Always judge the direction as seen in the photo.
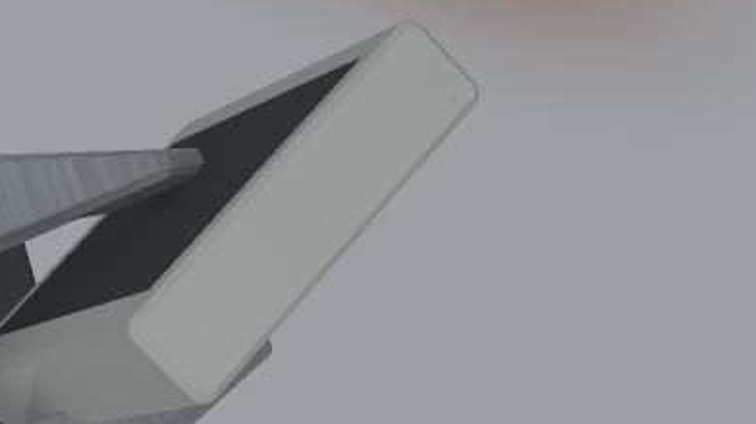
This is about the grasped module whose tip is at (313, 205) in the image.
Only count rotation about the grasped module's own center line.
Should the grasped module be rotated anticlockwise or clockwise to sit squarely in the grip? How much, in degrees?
clockwise, 28°
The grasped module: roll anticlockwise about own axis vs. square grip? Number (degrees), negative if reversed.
28
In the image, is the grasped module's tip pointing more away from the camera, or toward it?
toward
